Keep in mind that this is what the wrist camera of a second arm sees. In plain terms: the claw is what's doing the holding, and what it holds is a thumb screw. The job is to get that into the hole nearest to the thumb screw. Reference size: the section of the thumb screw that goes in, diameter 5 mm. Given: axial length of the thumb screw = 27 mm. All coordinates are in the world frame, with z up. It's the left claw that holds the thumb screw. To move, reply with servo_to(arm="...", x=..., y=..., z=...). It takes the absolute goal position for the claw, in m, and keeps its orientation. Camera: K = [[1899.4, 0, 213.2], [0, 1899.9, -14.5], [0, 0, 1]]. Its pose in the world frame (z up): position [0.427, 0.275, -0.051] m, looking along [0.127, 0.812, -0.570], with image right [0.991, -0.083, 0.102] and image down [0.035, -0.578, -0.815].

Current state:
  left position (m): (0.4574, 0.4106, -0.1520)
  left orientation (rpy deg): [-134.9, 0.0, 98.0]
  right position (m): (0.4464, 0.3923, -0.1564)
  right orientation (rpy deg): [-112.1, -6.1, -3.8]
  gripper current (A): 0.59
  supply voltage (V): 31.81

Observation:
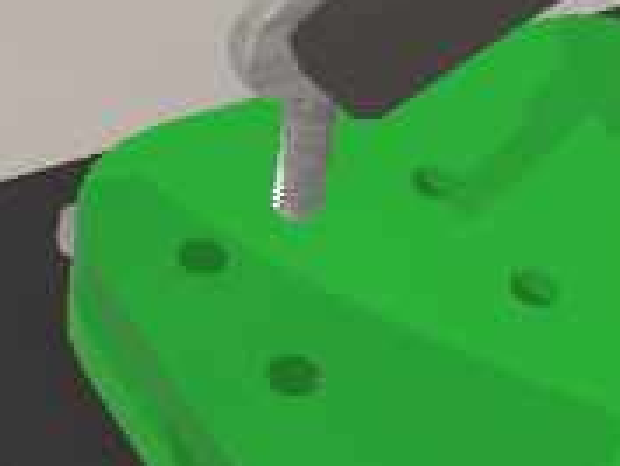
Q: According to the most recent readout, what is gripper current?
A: 0.59 A

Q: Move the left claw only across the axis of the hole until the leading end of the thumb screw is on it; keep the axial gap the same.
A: servo_to(arm="left", x=0.4602, y=0.4110, z=-0.1520)
